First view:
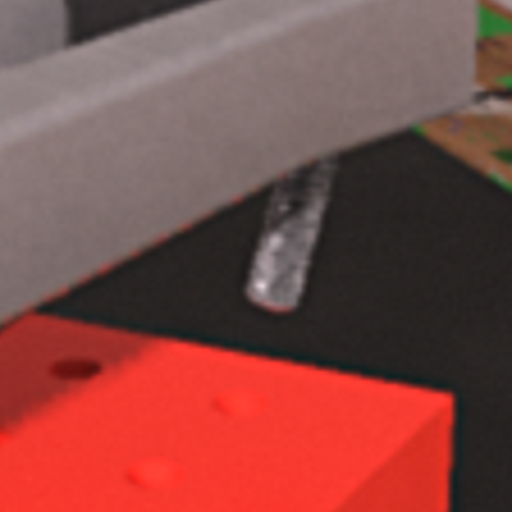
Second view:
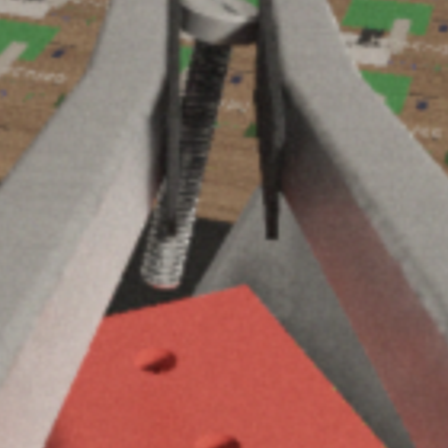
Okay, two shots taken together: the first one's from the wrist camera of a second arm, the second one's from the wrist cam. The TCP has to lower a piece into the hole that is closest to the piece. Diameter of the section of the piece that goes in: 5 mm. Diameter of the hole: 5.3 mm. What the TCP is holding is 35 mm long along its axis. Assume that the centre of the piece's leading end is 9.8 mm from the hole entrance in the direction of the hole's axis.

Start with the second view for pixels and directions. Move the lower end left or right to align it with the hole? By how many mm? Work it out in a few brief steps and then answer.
Lower end at [159, 278], hole at [156, 360]
Gap along the axis ≈ 9.8 mm
Pushed straight in, it lands at [158, 343]
Its miss has a component of 1.0 px right
Scale that way ≈ 8.15 px/mm
Offset = 1.0 / 8.15 = 0.1 mm
Answer: 0.1 mm left

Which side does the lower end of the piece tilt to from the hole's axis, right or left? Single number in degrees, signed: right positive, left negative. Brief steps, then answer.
Lower end at [159, 278]
30 mm back along its center line: [212, 48]
If it were straight, that would be at [164, 57]
The difference has a component of 48.5 px right
At about 8.84 px/mm, that's 48.5 / 8.84 = 5.5 mm
Its tail end leans asin(5.5 / 30) = 11° that way, so its lower end points left
Answer: -11

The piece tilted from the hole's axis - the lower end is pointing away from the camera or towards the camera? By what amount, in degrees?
8 deg towards

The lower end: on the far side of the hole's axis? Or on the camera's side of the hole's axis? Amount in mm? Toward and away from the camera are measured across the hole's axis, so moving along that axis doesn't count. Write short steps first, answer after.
The second view: lower end at [159, 278], hole at [156, 360]
The first view: lower end at [271, 298], hole at [240, 403]
Let g be the gap along the axis, d the offset away from the second view's camera, and s the offset to the right in the second view
s ≈ 0.1 mm
In the second view it looks 10.0 mm out along the axis: 0.79 g + 0.61 d = 10.0
In the first view it looks 2.8 mm across the axis (right is positive): 0.76 d + 0.66 s = 2.8
Solving: g = 9.9 mm, d = 3.6 mm
Answer: 3.6 mm to the far side
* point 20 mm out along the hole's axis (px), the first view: [243, 203]
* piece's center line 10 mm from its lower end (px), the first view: [298, 201]
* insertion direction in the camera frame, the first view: [0.02, 0.89, 0.46]
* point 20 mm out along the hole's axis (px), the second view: [159, 224]
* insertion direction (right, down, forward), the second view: [-0.02, 0.95, 0.32]
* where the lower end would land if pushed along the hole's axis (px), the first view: [269, 393]
